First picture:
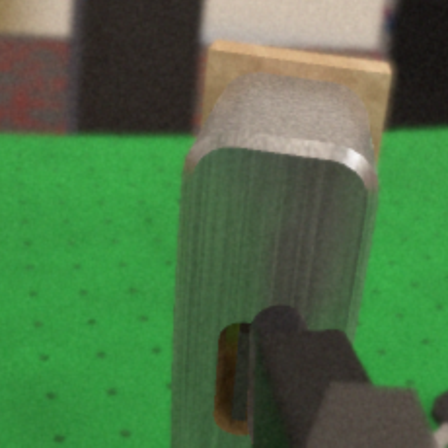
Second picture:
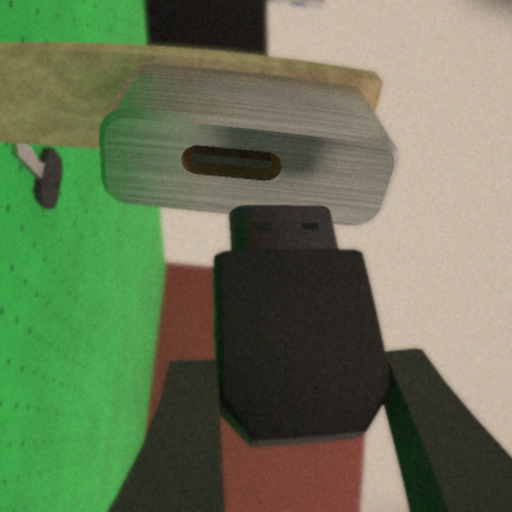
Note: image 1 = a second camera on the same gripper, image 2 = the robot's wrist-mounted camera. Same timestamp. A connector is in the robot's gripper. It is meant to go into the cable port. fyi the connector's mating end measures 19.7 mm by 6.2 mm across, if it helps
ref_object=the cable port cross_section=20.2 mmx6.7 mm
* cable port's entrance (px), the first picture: (241, 382)
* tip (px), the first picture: (275, 377)
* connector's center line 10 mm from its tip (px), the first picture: (293, 430)
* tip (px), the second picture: (280, 214)
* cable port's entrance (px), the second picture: (231, 163)
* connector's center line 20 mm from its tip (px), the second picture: (294, 310)
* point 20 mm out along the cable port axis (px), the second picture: (230, 225)
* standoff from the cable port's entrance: 10 mm
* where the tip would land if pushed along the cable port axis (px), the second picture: (276, 186)
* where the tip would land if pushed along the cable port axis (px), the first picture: (280, 329)
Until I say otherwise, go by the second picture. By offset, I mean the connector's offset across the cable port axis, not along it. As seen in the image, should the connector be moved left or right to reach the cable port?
Left
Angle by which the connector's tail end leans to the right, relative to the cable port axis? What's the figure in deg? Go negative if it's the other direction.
3
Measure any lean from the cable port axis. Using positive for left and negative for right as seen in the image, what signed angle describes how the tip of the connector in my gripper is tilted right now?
3°
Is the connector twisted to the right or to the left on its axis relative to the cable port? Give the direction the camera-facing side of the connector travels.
left
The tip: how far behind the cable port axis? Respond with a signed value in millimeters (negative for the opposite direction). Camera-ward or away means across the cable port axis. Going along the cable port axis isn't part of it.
6
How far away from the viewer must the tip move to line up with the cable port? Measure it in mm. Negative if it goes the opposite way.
-6
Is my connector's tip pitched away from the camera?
No.
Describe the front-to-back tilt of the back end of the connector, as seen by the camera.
Leaning away from the camera
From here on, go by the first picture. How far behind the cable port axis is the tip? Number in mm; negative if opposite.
-10
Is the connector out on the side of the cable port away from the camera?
No
